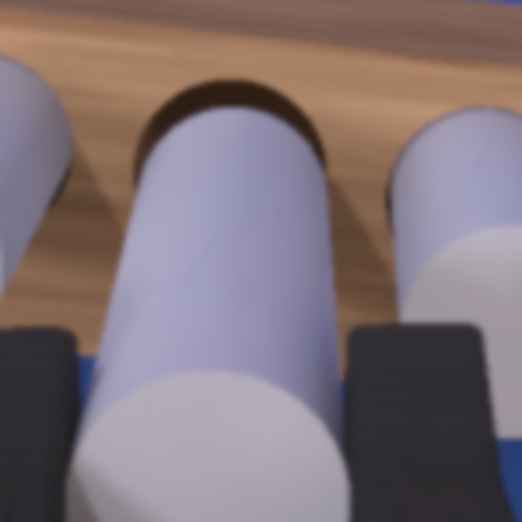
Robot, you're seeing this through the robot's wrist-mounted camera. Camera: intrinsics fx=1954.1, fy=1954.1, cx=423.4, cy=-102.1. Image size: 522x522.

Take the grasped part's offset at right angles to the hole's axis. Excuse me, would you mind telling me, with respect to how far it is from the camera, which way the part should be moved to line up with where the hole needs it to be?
Nearer the camera
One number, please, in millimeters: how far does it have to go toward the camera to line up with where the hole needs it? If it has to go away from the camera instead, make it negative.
+1.0 mm
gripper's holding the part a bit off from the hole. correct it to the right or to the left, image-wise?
to the left
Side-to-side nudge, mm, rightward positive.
-0.9 mm
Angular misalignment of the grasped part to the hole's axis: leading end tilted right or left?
Left
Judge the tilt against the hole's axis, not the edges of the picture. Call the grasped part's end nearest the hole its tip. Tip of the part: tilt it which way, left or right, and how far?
2° to the right
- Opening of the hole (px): (230, 173)
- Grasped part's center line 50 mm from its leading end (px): (219, 366)
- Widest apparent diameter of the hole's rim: 195 px
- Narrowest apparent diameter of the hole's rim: 187 px
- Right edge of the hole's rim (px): (325, 192)
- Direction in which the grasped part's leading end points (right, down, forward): [-0.07, -0.15, 0.99]
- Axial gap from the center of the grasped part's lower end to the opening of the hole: 5.3 mm
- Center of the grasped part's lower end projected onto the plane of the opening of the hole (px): (235, 183)
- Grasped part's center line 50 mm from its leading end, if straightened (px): (197, 365)
